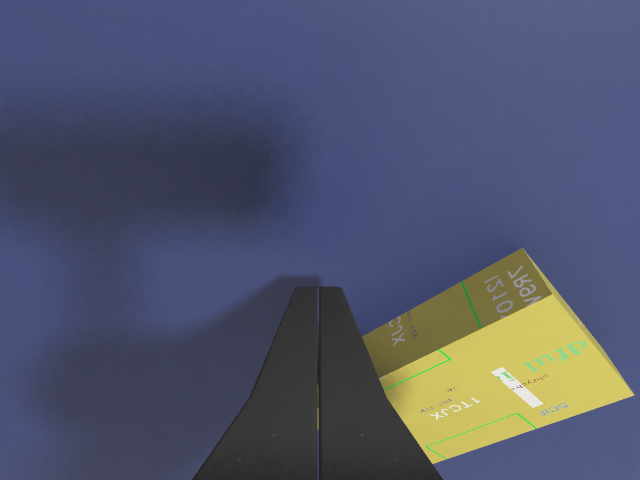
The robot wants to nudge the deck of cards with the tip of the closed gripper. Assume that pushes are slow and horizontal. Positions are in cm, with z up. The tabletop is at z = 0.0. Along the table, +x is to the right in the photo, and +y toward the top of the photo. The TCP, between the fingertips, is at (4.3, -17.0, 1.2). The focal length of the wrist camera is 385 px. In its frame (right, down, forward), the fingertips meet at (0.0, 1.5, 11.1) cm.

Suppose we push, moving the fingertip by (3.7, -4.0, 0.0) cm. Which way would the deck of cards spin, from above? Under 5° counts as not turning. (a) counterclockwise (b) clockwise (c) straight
c
